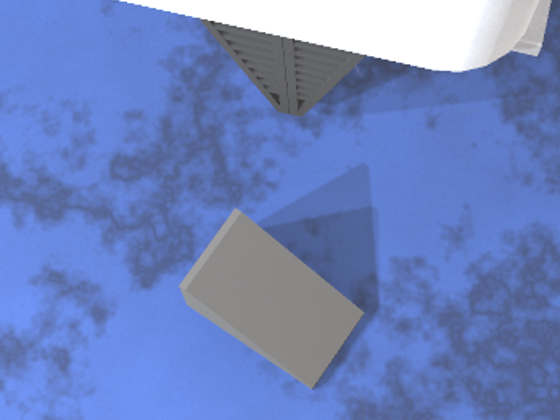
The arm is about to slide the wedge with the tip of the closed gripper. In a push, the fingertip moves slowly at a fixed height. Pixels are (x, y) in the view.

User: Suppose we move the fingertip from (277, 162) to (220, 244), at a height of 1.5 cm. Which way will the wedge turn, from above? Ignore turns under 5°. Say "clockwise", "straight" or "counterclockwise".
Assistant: counterclockwise
